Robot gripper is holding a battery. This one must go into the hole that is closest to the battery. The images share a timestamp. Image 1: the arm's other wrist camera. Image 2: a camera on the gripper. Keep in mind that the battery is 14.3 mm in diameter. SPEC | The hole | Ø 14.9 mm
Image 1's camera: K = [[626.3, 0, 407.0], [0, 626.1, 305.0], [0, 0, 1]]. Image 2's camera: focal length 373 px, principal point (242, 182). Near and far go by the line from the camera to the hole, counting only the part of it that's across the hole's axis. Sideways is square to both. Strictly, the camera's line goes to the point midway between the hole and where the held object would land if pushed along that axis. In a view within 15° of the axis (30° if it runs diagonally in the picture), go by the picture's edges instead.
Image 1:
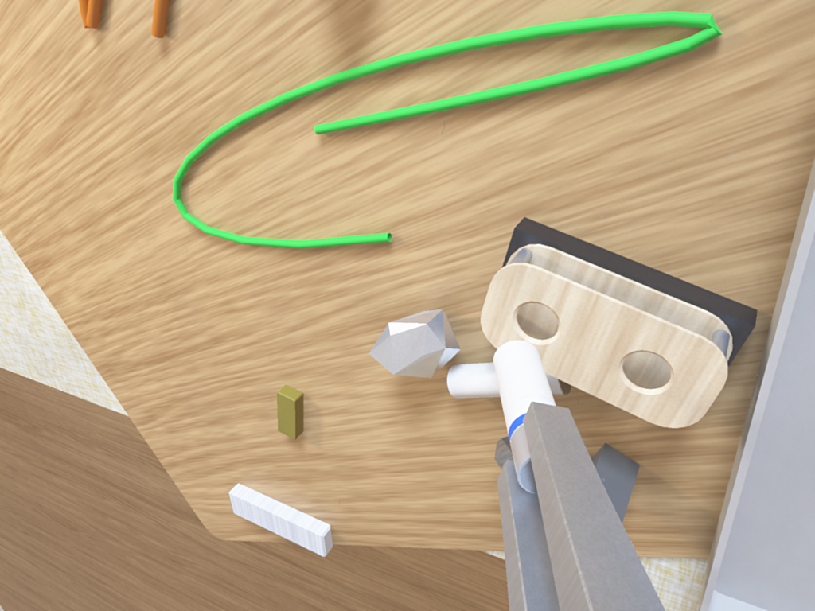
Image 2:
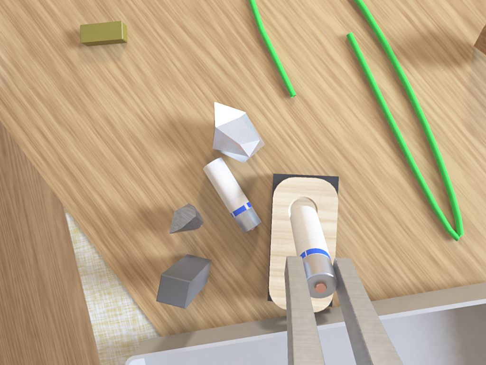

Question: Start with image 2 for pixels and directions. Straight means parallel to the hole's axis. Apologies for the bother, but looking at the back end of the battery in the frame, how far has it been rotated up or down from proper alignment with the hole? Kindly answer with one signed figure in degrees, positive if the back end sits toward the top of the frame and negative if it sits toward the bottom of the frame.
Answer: -27°

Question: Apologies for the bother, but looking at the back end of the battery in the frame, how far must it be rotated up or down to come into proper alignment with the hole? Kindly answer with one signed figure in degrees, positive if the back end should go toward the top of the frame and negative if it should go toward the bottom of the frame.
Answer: +27°

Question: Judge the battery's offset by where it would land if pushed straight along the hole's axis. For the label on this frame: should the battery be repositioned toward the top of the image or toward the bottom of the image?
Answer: Top

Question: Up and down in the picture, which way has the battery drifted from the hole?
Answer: Down

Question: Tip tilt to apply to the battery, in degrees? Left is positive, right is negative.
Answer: -7°

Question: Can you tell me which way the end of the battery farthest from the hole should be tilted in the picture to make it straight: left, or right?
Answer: Left

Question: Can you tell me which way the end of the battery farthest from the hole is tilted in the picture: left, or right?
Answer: Right
